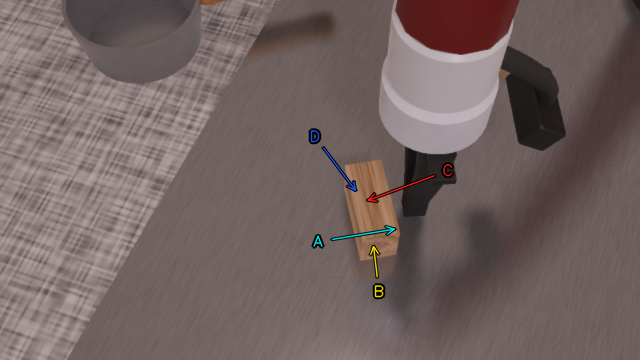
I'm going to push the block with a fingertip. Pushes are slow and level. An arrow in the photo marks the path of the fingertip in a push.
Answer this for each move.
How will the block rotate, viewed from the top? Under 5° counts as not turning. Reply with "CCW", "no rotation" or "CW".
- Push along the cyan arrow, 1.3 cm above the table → CCW
